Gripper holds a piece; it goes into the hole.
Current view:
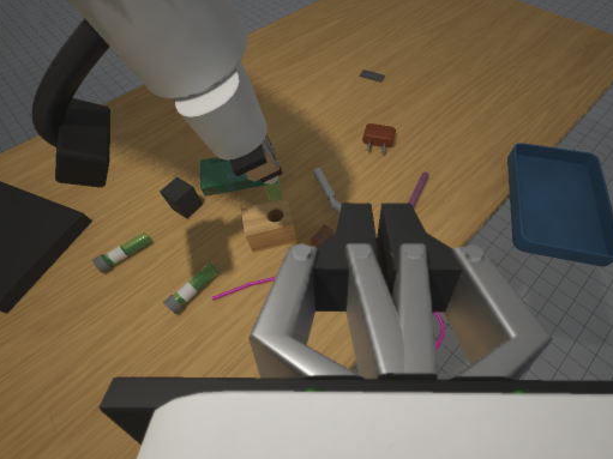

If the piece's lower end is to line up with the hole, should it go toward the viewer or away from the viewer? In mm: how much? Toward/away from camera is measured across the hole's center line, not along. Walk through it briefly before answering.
Tip at (275, 196), hole at (275, 214)
Gap along the axis ≈ 29.2 mm
Pushed straight in, it lands at (279, 213)
Its miss has a component of 0.1 px away from the viewer
Scale that way ≈ 0.79 px/mm
Offset = 0.1 / 0.79 = 0.1 mm
=> Toward, 0.1 mm
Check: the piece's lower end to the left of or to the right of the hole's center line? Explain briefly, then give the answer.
Tip at (275, 196), hole at (275, 214)
Gap along the axis ≈ 29.2 mm
Pushed straight in, it lands at (279, 213)
Its miss has a component of 4.9 px to the right
Scale that way ≈ 0.98 px/mm
Offset = 4.9 / 0.98 = 5.0 mm
=> Right
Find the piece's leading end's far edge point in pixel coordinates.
(273, 191)
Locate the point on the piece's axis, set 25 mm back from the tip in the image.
(270, 179)
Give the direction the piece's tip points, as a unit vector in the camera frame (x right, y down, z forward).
[0.02, 0.53, 0.84]
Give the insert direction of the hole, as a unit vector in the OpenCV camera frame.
[0.02, 0.53, 0.84]
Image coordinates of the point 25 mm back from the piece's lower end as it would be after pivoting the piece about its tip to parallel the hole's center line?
(270, 179)
